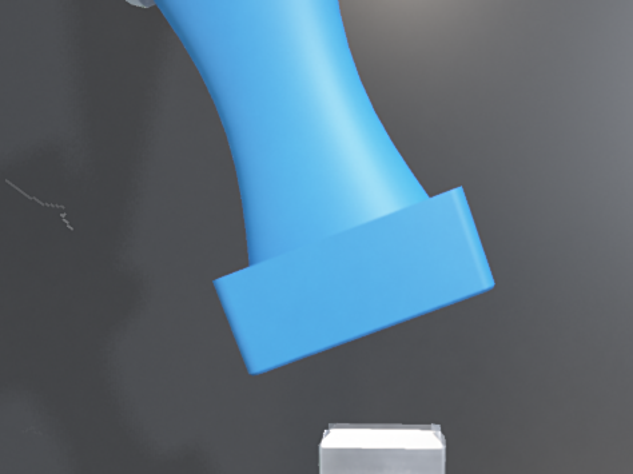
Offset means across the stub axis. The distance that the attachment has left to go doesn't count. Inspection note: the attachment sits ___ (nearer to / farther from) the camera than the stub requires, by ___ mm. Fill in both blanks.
Nearer to, 5.5 mm
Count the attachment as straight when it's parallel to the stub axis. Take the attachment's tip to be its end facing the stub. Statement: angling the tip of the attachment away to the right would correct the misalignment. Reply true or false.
false
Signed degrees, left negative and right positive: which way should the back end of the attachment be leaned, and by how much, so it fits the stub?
+20°
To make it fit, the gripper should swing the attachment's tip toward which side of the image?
Left
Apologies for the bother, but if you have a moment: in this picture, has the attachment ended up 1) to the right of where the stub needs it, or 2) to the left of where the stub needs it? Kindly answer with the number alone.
2
